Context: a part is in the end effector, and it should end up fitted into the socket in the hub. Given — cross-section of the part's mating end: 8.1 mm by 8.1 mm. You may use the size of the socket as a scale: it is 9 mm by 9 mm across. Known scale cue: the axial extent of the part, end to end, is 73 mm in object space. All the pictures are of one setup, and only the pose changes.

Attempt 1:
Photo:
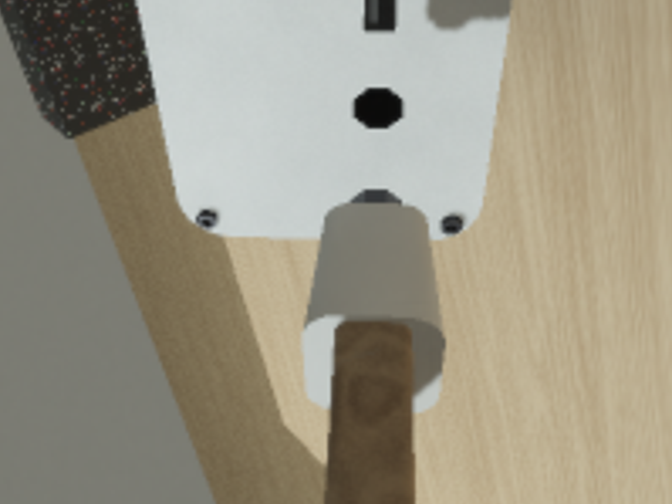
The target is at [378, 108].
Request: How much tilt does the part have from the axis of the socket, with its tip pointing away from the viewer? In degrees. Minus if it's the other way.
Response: 0
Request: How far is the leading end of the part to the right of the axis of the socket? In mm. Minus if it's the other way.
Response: 0.0
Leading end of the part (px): [375, 206]
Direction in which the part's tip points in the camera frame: [0.10, -0.72, 0.69]

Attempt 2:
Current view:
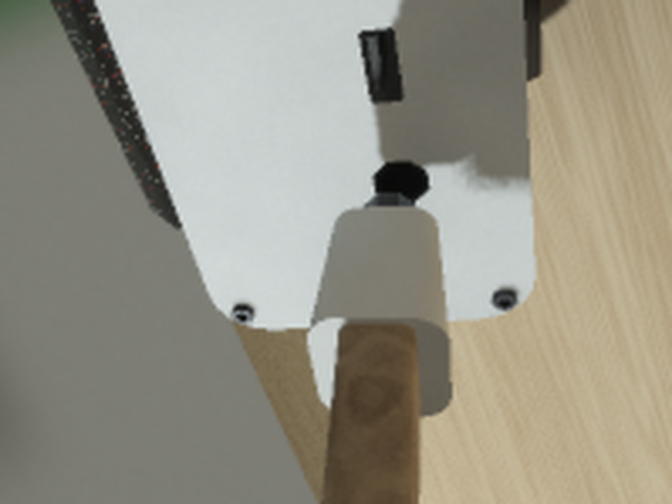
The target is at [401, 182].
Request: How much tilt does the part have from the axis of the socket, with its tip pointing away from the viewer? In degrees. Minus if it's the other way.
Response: -3
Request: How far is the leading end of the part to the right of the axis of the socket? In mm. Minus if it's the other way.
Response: -1.6
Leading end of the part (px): [389, 211]
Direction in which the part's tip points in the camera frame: [0.13, -0.71, 0.69]

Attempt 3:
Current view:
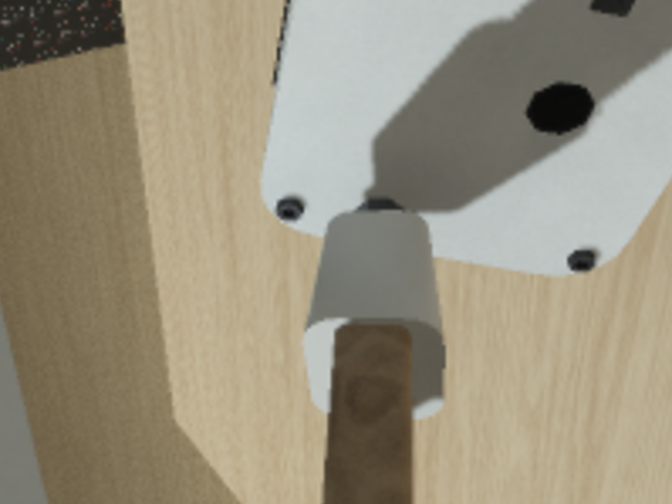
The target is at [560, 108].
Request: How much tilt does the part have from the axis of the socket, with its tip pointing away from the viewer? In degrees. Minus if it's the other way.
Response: 2
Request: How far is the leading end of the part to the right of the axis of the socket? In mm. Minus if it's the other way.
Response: -27.5
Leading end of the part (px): [379, 216]
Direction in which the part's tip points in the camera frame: [0.11, -0.69, 0.71]

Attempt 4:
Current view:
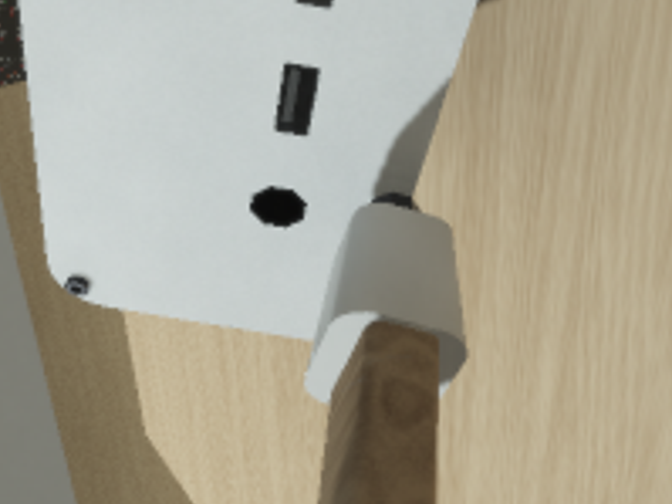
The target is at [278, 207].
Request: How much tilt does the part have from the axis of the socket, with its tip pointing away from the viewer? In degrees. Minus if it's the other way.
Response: 0
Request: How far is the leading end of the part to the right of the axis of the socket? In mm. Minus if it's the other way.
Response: 18.5
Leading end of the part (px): [394, 211]
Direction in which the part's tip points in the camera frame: [0.15, -0.71, 0.69]

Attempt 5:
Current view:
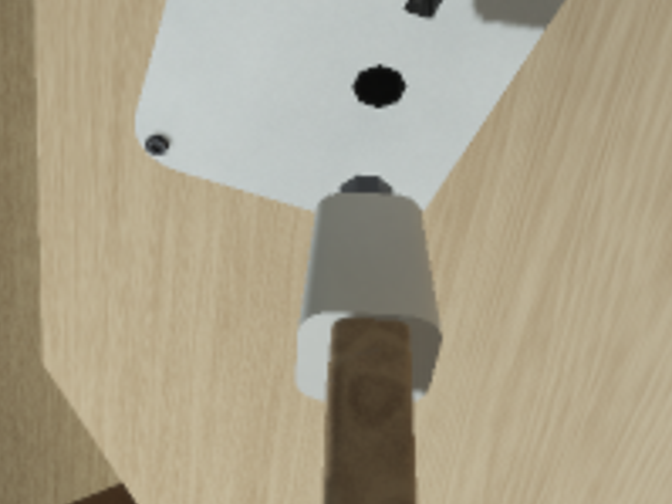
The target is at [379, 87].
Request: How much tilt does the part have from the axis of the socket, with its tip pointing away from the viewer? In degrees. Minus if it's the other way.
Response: -3
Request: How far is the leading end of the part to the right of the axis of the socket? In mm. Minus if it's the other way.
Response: -1.8
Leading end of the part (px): [365, 192]
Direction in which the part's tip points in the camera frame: [0.07, -0.76, 0.65]

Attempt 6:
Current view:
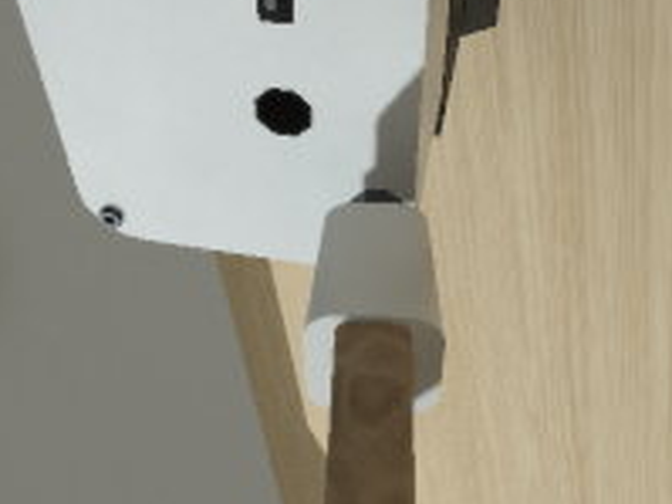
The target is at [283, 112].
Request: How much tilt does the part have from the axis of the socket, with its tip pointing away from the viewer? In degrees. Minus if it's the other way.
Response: 2
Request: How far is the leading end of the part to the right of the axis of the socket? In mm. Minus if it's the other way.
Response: 17.9
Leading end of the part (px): [375, 206]
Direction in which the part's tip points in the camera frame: [0.10, -0.72, 0.69]

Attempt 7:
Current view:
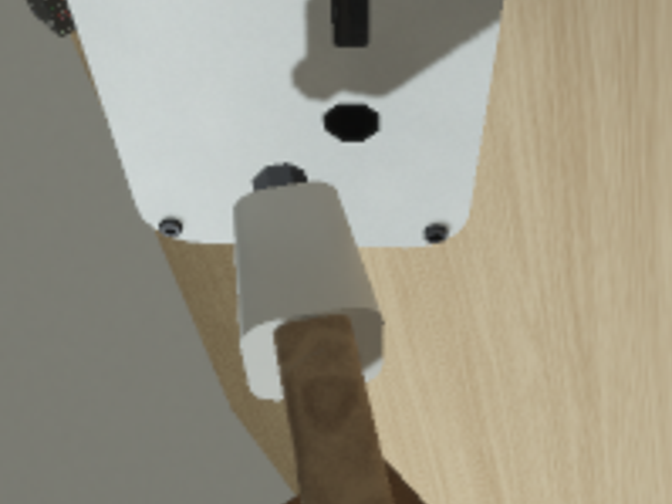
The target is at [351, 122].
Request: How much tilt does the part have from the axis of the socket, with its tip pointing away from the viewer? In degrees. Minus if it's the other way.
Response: 1
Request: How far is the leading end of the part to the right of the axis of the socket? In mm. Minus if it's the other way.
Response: -10.6
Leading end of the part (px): [278, 180]
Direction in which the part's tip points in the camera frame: [-0.15, -0.79, 0.60]

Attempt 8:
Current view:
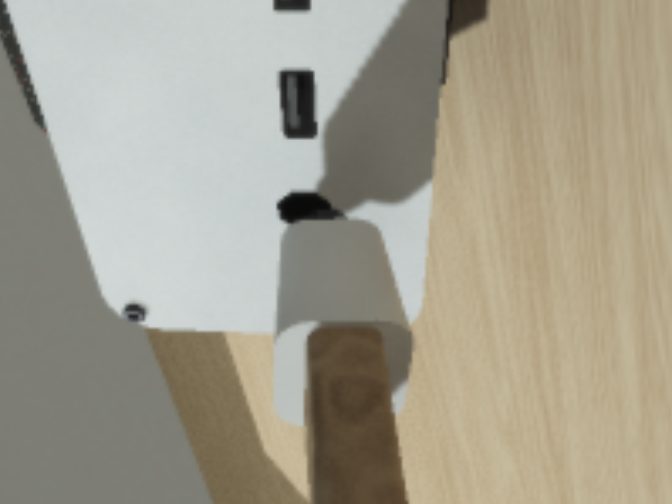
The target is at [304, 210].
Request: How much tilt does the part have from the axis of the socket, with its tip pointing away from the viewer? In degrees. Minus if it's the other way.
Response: 5
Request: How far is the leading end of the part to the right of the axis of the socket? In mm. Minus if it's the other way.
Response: 3.7
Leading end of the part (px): [326, 227]
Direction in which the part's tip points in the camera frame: [-0.02, -0.66, 0.75]
